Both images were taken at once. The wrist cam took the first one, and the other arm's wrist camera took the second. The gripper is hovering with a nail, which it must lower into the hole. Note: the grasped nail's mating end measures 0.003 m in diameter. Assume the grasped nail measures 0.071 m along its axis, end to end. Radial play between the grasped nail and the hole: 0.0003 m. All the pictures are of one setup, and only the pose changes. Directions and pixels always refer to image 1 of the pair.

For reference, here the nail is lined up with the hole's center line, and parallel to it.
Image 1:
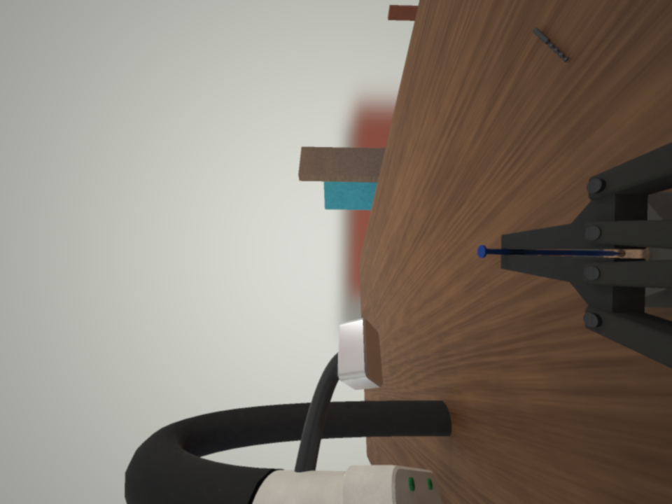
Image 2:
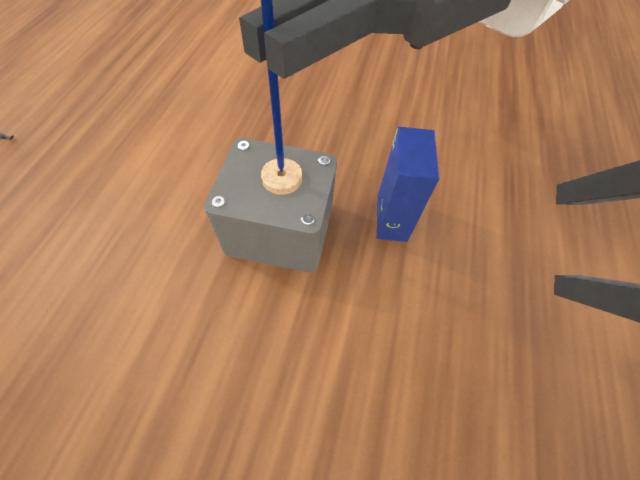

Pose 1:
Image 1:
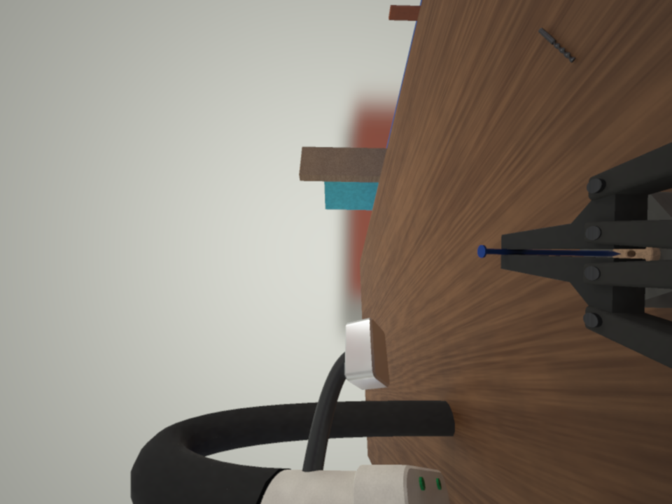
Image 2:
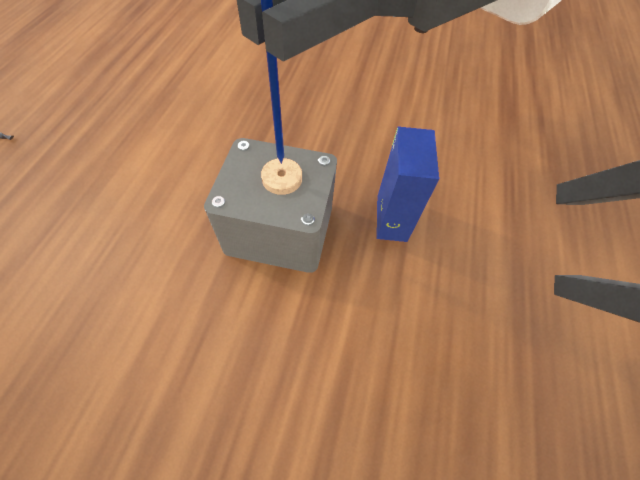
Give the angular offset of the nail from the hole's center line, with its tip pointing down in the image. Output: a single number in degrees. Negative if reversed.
0
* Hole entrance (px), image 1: [630, 253]

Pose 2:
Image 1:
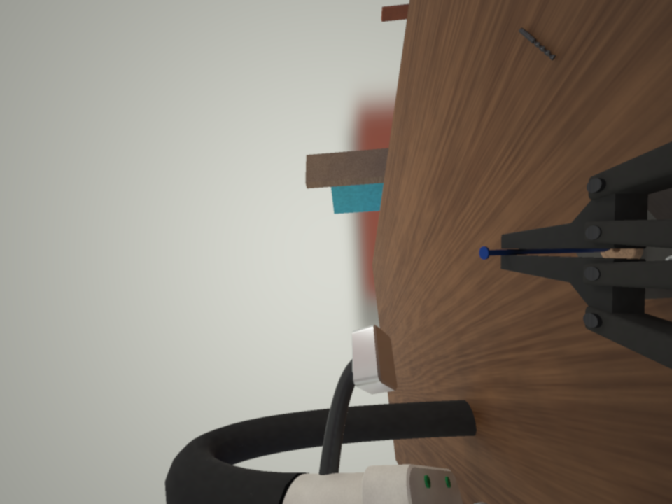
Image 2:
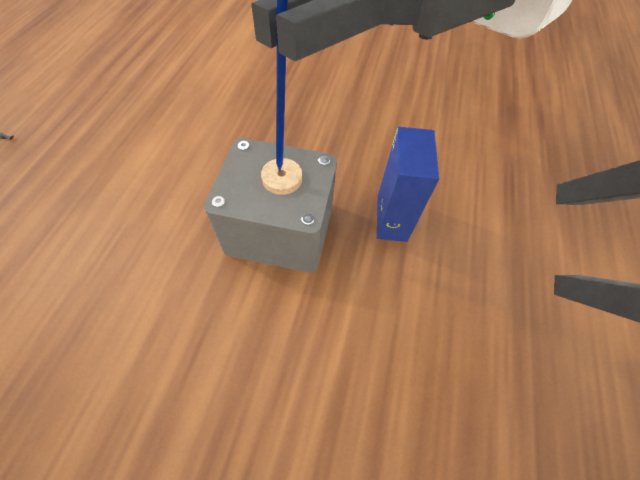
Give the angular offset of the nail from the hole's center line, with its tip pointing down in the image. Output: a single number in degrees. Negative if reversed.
2
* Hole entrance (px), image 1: [615, 248]

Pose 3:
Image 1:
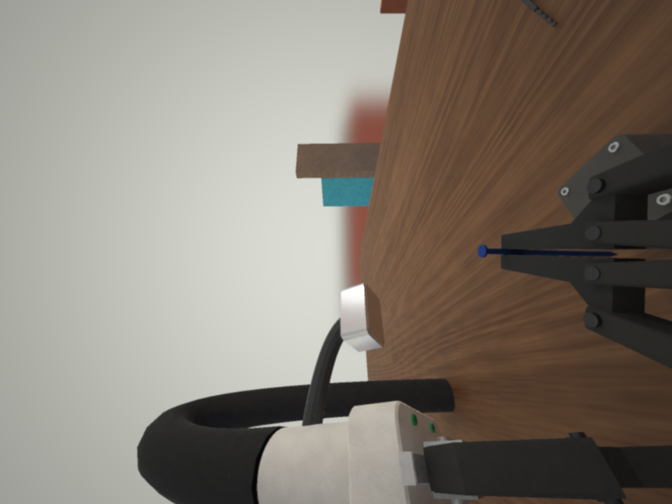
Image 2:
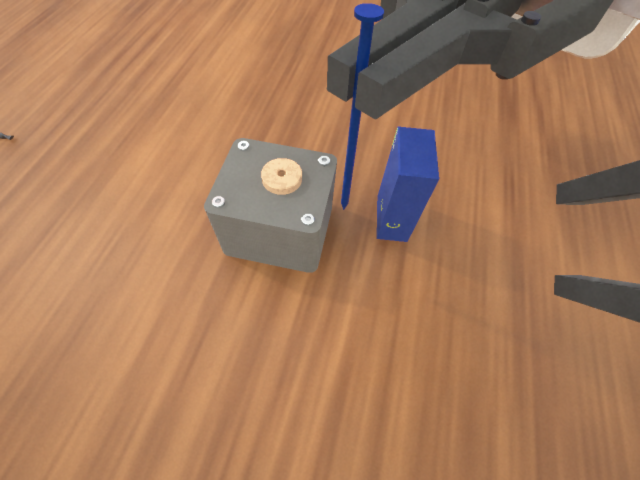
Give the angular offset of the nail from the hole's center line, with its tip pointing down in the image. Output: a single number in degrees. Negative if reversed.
2
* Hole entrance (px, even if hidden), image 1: [608, 195]

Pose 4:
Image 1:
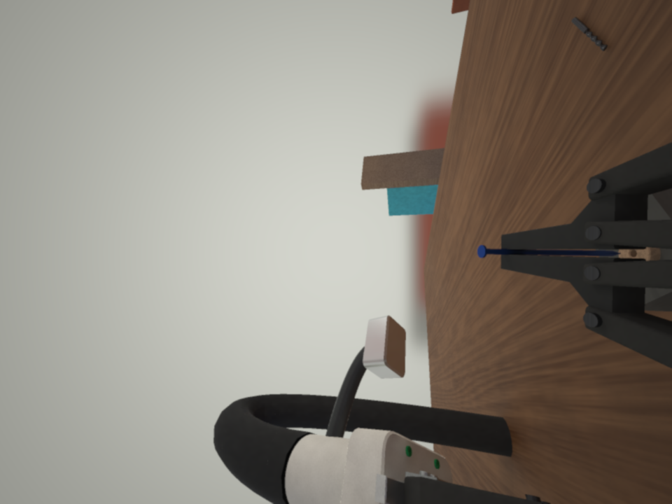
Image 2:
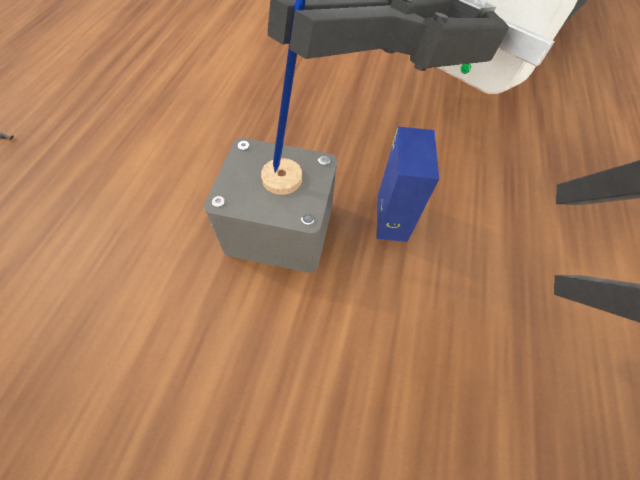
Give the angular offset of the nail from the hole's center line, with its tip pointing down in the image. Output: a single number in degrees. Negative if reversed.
1
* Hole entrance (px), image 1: [632, 253]
